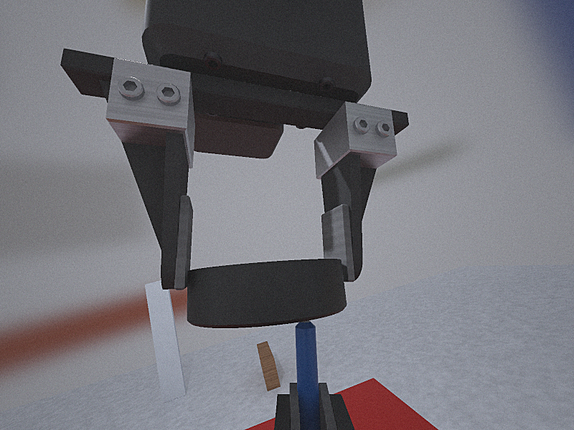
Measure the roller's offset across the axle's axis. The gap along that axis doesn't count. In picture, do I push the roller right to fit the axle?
Yes
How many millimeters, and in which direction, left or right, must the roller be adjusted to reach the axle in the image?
10 mm, right
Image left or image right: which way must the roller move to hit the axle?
Image right
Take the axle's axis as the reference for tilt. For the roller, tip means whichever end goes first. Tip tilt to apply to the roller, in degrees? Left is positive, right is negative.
+3°
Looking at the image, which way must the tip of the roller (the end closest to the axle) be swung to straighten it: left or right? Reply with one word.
left
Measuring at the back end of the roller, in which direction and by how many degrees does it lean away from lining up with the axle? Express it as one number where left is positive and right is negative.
+3°
